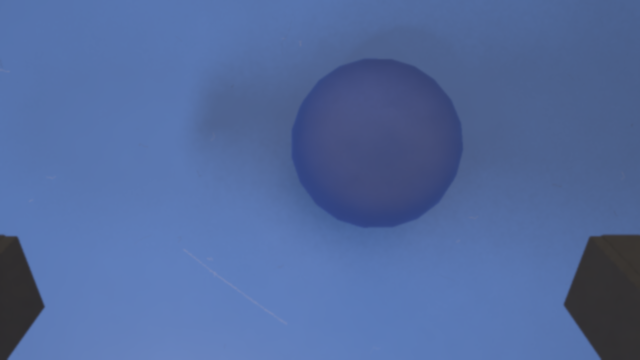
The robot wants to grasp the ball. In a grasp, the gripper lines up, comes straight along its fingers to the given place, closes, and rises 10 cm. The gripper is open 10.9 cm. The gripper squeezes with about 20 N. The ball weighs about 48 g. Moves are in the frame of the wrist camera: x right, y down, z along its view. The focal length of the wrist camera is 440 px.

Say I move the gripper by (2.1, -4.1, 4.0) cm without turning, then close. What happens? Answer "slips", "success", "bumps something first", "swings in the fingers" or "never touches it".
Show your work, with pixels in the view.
Open fingertips: (197, 101) and (567, 104)
Their height above the table: 4.0 cm
Way in: clear.
The fingers overlap it by 2.1 cm from their tips.
Width at the pads: 4.9 cm
Once gripped, the pads press on it about 10° from head-on.
Weight: about 48 g
Center of mass: (374, 144)
The pads can hold that.
Answer: success

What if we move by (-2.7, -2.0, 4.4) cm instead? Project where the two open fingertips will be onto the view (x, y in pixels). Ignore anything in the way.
(38, 173) and (400, 175)

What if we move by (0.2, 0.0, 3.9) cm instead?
(128, 243) and (502, 243)
